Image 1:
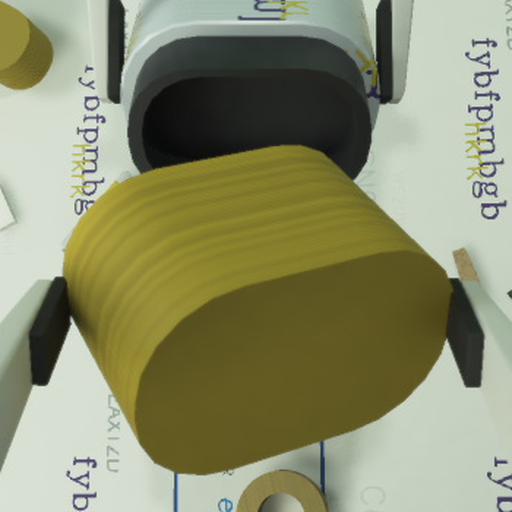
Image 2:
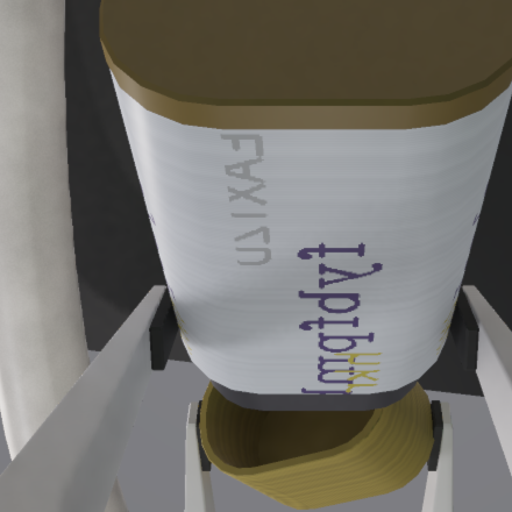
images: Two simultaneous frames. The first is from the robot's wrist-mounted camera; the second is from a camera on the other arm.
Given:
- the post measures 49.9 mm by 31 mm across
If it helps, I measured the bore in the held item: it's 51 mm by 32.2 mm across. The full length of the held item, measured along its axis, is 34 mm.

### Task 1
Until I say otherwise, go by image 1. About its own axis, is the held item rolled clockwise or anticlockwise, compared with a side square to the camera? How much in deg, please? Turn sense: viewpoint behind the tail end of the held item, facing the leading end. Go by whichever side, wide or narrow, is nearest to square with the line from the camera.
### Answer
Clockwise, 32°
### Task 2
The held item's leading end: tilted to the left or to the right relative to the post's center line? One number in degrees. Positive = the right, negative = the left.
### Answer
-26
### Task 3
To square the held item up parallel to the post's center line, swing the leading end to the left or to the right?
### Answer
Right
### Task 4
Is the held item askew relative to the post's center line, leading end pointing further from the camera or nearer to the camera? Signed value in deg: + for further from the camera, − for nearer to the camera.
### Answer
0
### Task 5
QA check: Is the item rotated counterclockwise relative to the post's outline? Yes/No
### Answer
No
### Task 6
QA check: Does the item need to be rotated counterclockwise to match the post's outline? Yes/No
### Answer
Yes
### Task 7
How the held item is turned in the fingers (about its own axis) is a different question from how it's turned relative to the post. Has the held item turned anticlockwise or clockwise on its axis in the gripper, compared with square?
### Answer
Clockwise
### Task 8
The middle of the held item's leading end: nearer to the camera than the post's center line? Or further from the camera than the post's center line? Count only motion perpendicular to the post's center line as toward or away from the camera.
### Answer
Further
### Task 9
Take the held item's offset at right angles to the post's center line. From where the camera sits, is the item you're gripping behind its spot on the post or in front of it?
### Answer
Behind
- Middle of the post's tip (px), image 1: (249, 137)
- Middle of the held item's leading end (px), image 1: (211, 244)
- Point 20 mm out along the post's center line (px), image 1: (248, 189)
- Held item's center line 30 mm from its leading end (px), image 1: (290, 347)
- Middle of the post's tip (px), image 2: (314, 345)
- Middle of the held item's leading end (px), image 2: (289, 397)
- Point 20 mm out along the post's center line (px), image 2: (314, 382)
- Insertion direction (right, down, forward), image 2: [0.00, -0.59, -0.80]
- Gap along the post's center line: 34.8 mm
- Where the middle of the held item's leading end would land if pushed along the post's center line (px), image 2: (285, 335)
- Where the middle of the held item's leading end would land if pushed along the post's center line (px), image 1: (217, 147)
